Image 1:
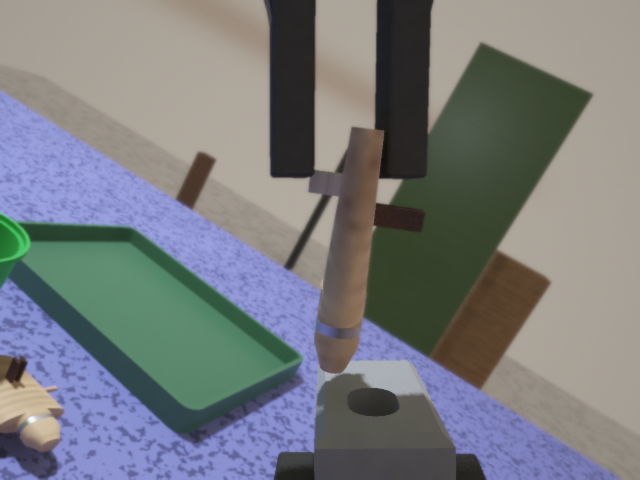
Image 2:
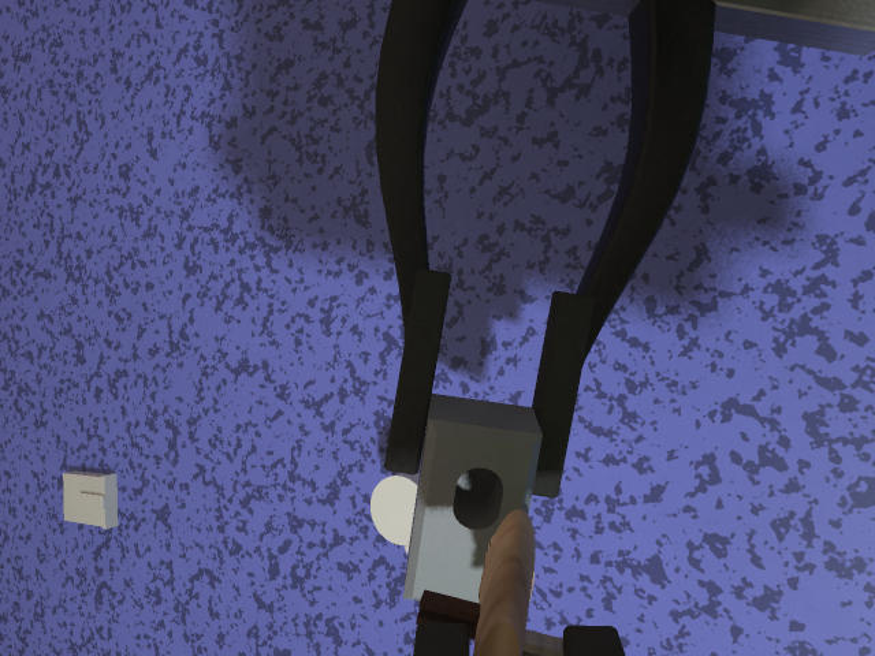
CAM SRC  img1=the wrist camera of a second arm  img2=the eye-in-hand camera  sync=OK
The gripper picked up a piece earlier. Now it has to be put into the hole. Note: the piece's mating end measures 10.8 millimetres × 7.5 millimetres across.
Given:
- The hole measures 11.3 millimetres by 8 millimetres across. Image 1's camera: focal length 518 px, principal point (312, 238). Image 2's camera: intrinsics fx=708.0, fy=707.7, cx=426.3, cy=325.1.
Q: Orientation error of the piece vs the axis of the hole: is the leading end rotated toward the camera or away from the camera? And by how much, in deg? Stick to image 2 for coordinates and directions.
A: away, 9 degrees

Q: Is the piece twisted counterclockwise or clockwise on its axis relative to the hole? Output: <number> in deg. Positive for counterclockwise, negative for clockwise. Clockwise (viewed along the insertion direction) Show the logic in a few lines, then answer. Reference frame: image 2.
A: Across its leading end, its midline runs from (498, 547) to (523, 553)
Matched to the hole, that would run from (498, 547) to (523, 552)
So it's rolled about 2° clockwise
Answer: -2

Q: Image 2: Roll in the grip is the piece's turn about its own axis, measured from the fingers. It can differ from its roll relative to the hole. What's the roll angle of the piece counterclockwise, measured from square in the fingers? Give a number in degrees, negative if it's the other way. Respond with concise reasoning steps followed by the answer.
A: Across its leading end, its midline runs from (498, 547) to (523, 553)
Square in the fingers, that would run from (498, 549) to (523, 550)
So it's rolled about 11° clockwise
Answer: -11

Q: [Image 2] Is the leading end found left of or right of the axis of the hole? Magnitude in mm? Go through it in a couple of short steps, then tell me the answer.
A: Leading end at (510, 550), hole at (478, 499)
Gap along the axis ≈ 3.7 mm
Pushed straight in, it lands at (508, 539)
Its miss has a component of 25.2 px right
Scale that way ≈ 5.92 px/mm
Offset = 25.2 / 5.92 = 4.3 mm
Answer: right, 4.3 mm

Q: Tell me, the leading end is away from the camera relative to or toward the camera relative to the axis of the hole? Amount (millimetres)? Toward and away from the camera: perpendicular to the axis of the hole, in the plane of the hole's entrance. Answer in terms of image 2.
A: away, 7.9 mm

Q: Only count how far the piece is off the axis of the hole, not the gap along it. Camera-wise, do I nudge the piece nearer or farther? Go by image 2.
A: nearer
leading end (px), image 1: (332, 365)
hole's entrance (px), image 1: (372, 401)
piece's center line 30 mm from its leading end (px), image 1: (358, 191)
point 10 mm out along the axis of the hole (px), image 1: (372, 339)
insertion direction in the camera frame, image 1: [0.02, 1.00, 0.09]
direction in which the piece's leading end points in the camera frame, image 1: [-0.13, 0.97, 0.21]
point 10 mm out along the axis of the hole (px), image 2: (480, 527)
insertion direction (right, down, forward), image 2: [0.03, -0.20, 0.98]
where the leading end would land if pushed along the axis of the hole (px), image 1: (332, 386)
